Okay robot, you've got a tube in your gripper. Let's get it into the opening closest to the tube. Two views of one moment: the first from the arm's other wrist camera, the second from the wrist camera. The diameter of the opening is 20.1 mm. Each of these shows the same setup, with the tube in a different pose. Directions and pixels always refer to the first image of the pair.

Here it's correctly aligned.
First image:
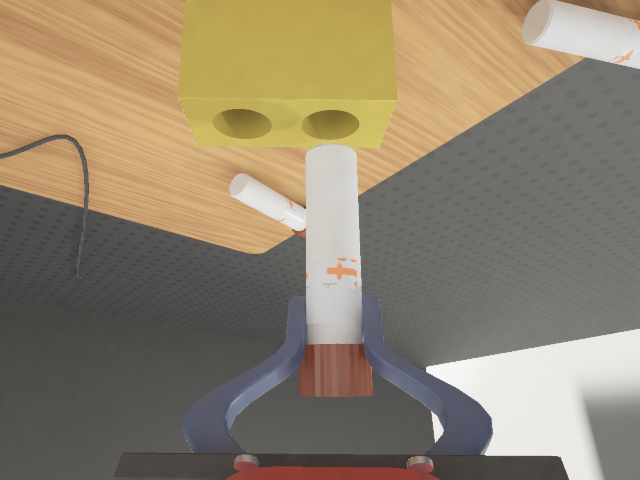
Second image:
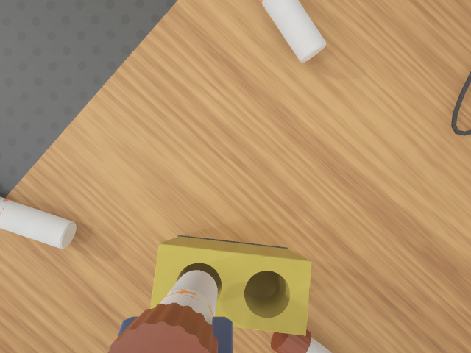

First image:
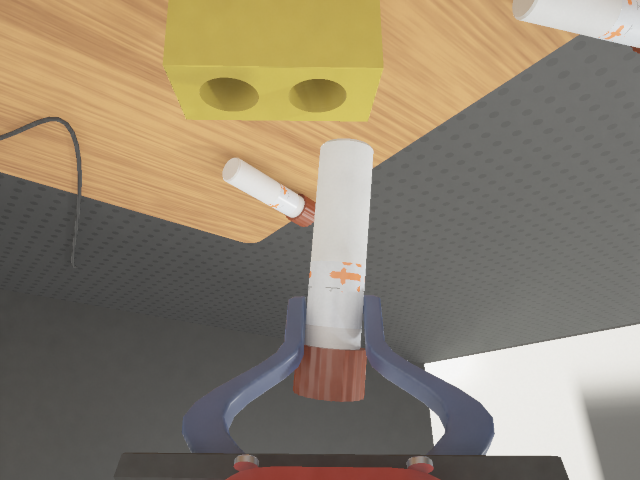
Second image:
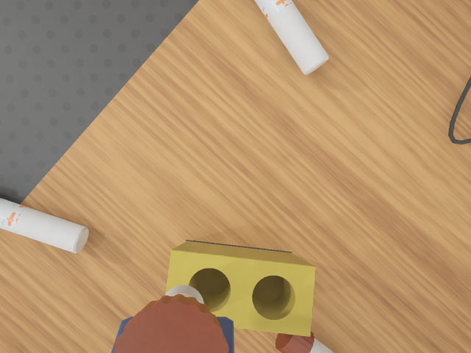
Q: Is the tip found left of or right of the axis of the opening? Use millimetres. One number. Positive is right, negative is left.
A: 9.5
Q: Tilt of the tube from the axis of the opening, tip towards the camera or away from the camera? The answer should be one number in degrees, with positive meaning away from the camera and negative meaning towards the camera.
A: -7
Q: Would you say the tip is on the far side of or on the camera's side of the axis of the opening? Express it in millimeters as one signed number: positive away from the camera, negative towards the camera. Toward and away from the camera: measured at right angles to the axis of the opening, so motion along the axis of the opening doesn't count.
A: -2.7
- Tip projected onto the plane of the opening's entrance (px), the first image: (345, 91)

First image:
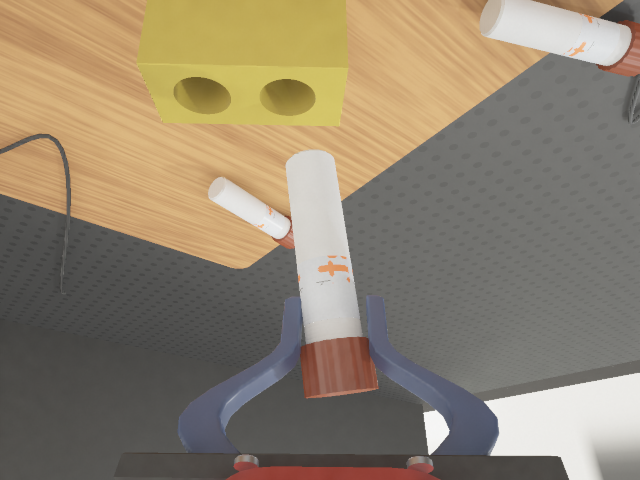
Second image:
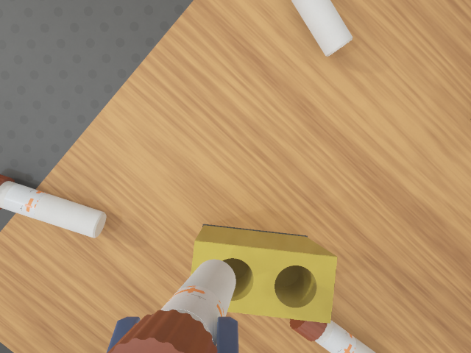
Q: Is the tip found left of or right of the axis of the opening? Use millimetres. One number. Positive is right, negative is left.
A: 8.0
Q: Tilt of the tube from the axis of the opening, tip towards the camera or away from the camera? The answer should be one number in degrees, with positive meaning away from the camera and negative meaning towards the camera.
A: 0
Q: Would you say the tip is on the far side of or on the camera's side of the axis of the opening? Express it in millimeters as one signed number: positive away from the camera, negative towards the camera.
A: 5.2
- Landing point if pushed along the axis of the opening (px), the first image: (309, 108)
